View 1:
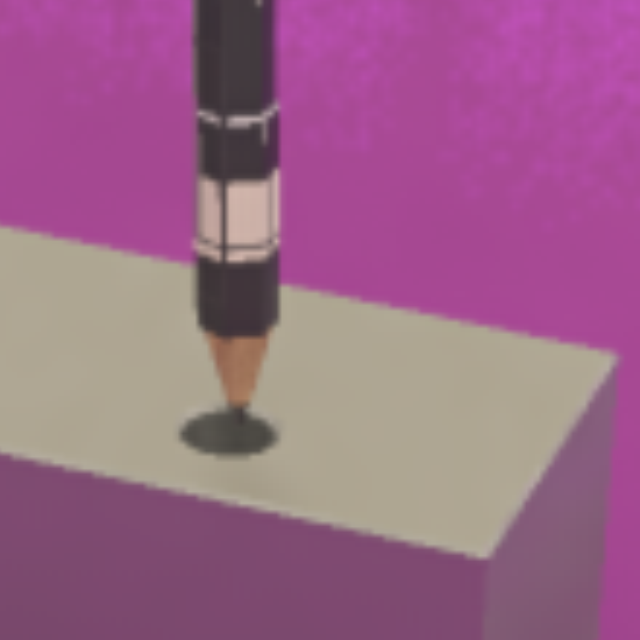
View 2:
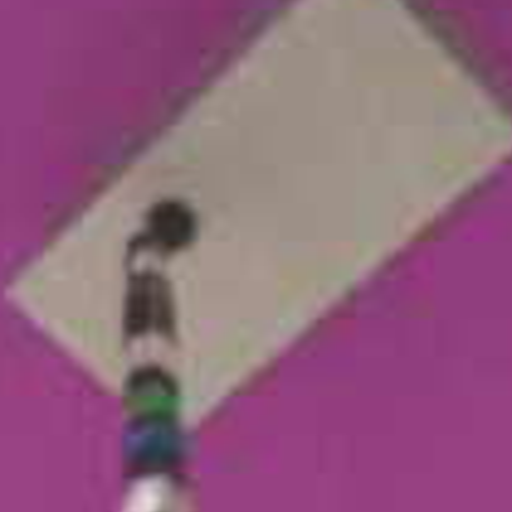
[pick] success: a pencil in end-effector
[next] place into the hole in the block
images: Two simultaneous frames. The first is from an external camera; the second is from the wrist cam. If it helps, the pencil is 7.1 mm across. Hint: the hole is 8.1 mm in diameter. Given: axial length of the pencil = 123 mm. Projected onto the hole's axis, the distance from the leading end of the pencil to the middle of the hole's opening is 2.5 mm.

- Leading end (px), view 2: [145, 228]
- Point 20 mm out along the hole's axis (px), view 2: [155, 279]
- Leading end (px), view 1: [239, 424]
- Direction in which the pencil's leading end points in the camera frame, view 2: [0.00, -0.55, 0.84]
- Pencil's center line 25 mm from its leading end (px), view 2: [147, 297]
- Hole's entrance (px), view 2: [170, 227]
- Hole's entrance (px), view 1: [228, 428]
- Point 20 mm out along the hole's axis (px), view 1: [236, 222]

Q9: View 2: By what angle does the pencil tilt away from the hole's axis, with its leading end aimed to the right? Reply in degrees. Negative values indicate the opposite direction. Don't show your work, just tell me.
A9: -7

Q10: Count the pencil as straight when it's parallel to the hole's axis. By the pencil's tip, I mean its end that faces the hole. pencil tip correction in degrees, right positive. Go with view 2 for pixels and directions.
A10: 7
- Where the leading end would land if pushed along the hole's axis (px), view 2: [147, 222]
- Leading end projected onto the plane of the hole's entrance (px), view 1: [238, 449]
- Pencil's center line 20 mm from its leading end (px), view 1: [236, 203]

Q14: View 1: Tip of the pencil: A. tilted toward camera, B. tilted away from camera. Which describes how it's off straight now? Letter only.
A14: A
